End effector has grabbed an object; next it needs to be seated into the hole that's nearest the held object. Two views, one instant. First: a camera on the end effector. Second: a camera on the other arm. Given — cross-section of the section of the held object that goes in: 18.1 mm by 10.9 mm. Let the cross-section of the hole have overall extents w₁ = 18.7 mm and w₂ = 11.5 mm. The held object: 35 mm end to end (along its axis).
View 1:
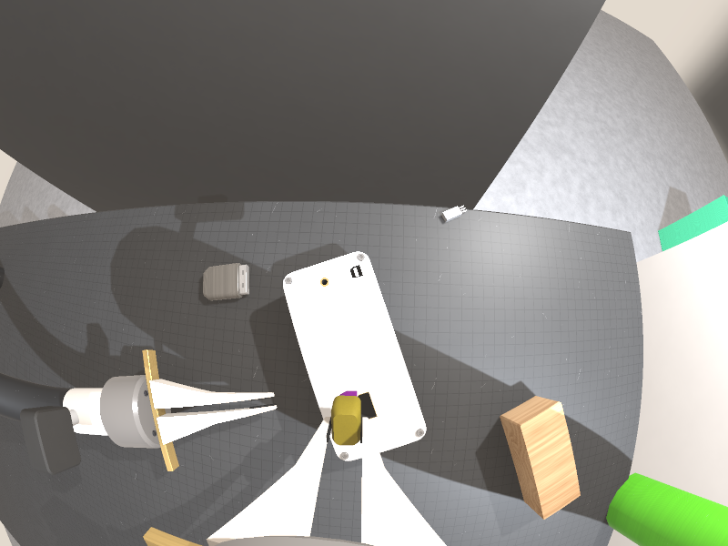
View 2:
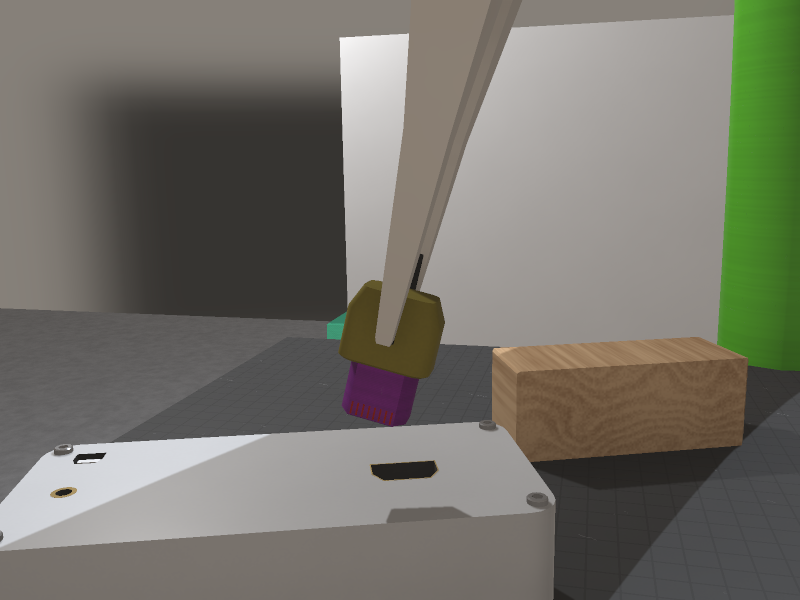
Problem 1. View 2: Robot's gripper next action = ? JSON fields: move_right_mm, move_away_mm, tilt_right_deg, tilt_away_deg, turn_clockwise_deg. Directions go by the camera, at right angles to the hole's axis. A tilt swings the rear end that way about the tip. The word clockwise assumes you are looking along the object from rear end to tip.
{"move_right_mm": 8.2, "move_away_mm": 8.2, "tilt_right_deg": -14, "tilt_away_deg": 2, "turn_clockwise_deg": -18}
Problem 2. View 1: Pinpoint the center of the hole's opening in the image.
x=364, y=406
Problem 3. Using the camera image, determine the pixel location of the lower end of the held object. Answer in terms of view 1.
x=348, y=403
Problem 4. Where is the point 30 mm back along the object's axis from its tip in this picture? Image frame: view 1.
x=345, y=426
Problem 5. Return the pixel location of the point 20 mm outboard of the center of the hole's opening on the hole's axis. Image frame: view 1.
x=364, y=413
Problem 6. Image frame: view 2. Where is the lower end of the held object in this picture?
x=374, y=414
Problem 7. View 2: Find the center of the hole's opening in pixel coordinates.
x=404, y=470
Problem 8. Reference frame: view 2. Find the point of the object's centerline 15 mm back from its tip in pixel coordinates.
x=386, y=362
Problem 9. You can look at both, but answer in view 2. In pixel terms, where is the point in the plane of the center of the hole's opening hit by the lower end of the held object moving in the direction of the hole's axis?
x=375, y=483
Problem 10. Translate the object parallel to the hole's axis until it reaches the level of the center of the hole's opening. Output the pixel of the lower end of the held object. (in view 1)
x=350, y=398
